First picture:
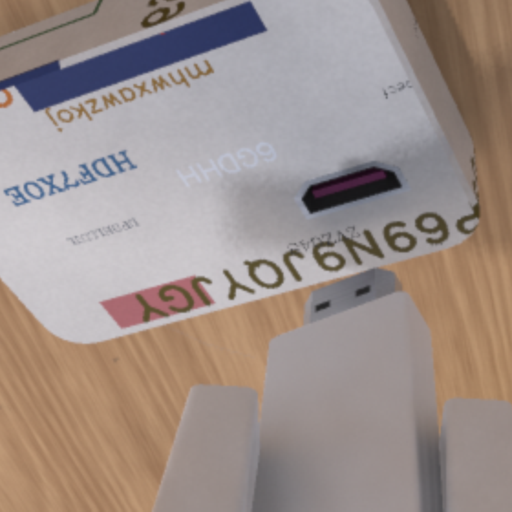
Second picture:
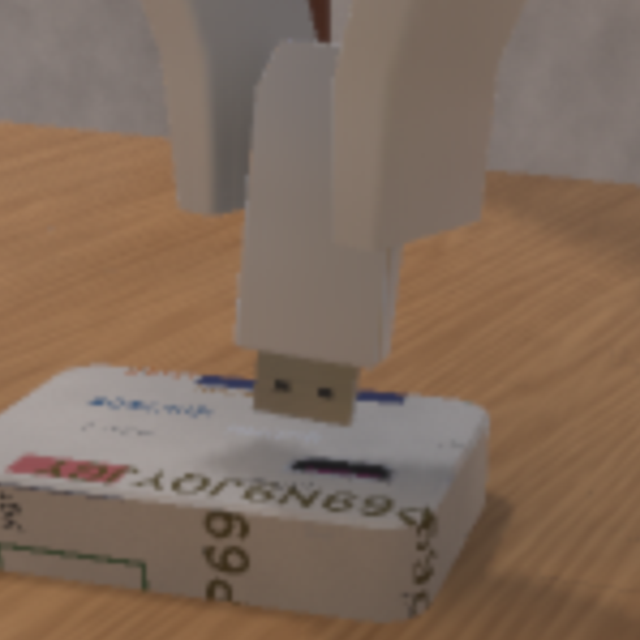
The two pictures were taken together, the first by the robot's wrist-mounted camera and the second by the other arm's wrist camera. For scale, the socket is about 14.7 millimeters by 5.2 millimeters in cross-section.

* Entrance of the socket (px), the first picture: [348, 188]
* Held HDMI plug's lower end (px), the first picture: [350, 289]
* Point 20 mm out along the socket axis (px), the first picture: [342, 294]
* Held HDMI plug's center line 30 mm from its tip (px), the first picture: [346, 464]
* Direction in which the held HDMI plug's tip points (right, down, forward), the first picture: [0.02, -0.46, 0.89]
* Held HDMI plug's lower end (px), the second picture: [304, 415]
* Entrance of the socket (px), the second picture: [343, 468]
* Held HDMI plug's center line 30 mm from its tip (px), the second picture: [328, 197]
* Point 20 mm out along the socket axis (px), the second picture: [343, 337]
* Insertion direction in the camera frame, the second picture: [0.01, 0.89, 0.45]
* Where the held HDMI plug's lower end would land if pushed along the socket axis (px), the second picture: [305, 488]
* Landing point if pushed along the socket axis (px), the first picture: [353, 233]

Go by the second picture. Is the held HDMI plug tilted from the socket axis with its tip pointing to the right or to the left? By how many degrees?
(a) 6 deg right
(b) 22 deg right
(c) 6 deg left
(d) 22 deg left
c

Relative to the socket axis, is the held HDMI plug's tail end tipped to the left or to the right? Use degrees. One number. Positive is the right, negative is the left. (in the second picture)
6

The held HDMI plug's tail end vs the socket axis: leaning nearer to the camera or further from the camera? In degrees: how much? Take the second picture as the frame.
Further, 5 deg

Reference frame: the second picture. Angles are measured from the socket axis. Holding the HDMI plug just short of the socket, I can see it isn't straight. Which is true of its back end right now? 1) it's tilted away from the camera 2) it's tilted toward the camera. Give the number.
1

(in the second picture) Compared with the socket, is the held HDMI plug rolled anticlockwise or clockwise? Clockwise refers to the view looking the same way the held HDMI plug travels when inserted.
Anticlockwise

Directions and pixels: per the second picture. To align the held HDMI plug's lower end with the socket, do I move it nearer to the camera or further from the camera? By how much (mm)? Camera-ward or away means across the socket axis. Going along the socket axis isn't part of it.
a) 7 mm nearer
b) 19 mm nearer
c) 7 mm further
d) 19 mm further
c

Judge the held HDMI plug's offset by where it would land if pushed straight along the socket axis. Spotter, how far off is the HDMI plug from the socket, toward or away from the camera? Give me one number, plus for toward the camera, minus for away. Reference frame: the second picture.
+7 mm

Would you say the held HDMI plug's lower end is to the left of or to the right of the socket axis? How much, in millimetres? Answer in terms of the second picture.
Left, 5 mm
